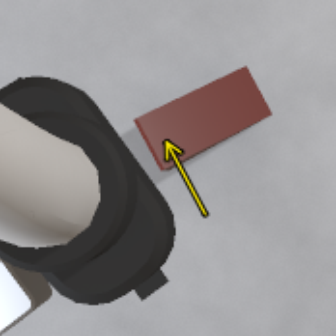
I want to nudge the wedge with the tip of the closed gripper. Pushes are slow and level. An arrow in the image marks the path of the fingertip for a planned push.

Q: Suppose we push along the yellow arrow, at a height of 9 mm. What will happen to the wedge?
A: It slides, and turns clockwise by about 35° (seen from above).
